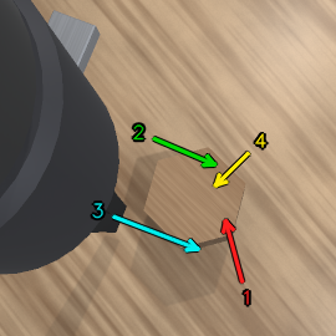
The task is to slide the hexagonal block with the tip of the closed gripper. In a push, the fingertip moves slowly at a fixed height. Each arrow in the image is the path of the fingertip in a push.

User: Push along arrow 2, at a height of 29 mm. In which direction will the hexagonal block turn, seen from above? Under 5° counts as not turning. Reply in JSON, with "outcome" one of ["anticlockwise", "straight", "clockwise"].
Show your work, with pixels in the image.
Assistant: The push goes from (154, 138) to (214, 164).
In the image, it goes mostly right.
The center of mass is at (197, 202).
The push's line passes above the center of mass.
Pushing right, above the center of mass, turns it clockwise.
Answer: {"outcome": "clockwise"}
